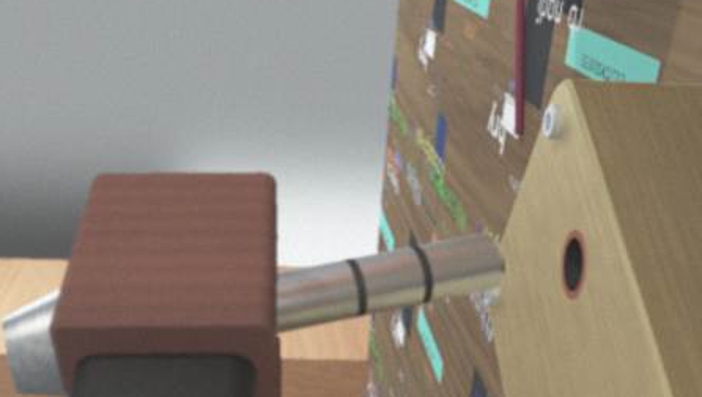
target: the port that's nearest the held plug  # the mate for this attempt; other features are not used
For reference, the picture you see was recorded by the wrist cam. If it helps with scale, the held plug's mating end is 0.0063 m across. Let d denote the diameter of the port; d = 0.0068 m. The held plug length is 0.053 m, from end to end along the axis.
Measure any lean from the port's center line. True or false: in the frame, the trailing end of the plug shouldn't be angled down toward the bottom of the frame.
True
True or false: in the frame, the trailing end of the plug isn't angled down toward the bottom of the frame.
False
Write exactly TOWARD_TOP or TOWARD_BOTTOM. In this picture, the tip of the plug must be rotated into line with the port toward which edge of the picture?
TOWARD_BOTTOM
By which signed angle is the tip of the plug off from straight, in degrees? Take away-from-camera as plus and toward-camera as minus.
+10.7°
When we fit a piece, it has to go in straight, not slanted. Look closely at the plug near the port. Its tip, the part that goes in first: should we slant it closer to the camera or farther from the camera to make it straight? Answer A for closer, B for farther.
A
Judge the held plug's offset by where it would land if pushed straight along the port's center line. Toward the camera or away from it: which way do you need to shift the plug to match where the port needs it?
Away
